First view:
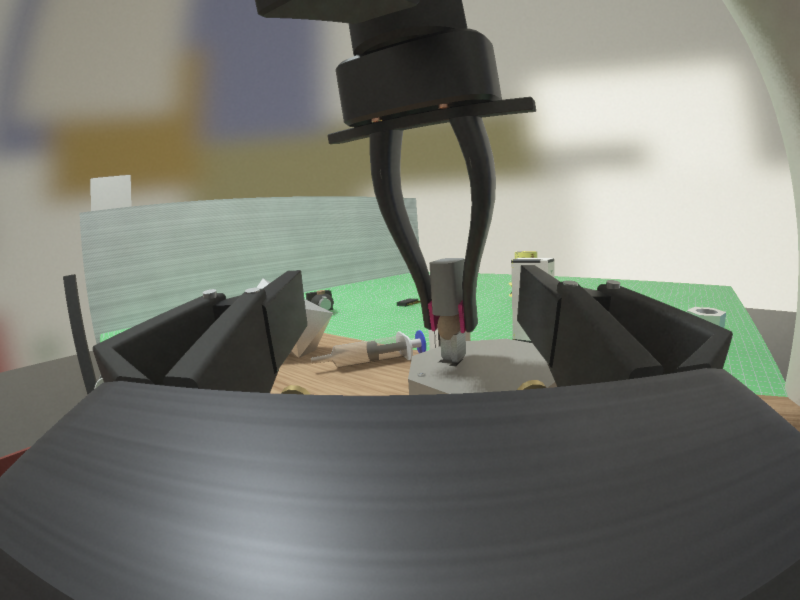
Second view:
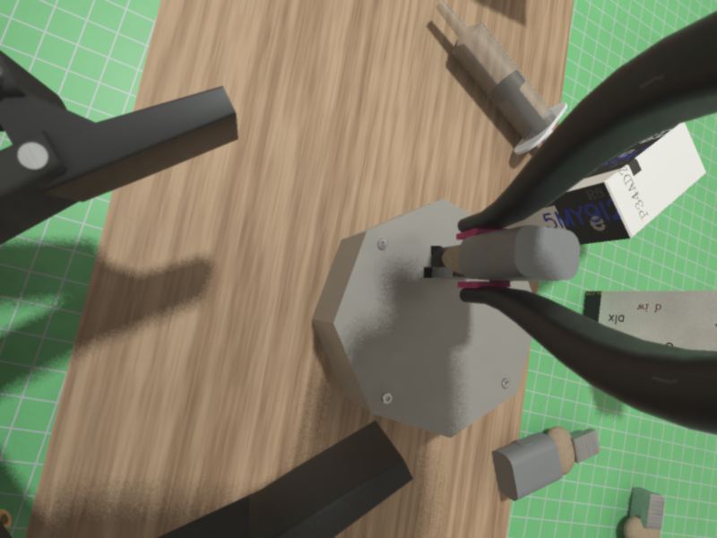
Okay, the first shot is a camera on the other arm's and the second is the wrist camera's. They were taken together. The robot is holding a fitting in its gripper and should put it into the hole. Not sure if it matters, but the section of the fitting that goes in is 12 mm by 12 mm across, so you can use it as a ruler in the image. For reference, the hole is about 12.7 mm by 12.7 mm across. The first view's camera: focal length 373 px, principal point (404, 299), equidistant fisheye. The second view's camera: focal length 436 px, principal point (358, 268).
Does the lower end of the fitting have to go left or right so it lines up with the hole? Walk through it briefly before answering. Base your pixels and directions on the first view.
Tip at (452, 359), hole at (449, 361)
Gap along the axis ≈ 0.5 mm
Pushed straight in, it lands at (452, 360)
Its miss has a component of 3.0 px right
Scale that way ≈ 1.74 px/mm
Offset = 3.0 / 1.74 = 1.7 mm
Answer: Left
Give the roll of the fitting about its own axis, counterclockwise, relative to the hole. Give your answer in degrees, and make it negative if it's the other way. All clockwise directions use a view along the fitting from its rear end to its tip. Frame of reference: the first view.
-5
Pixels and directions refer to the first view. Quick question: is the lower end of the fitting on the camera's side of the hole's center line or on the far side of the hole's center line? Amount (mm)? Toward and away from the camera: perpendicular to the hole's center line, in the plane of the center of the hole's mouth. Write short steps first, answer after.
The first view: tip at (452, 359), hole at (449, 361)
The second view: tip at (443, 263), hole at (437, 261)
Let g be the gap along the axis, d the offset away from the first view's camera, and s the offset to the right in the first view
s ≈ 1.7 mm
In the first view it looks 1.2 mm out along the axis: 0.94 g + 0.34 d = 1.2
In the second view it looks 2.5 mm out along the axis: 0.53 g + 0.82 d + 0.22 s = 2.5
Solving: g = 0.4 mm, d = 2.3 mm
Answer: 2.3 mm to the far side
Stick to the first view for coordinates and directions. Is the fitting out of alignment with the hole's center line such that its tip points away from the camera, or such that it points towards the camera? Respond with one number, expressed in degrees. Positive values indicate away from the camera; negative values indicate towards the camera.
3
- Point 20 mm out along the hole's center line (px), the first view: (448, 327)
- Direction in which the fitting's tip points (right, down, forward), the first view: [0.08, 0.97, 0.22]
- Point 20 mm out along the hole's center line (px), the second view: (467, 258)
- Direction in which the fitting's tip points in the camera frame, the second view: [-0.32, 0.04, 0.95]
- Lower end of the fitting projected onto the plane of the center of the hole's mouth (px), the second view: (443, 263)
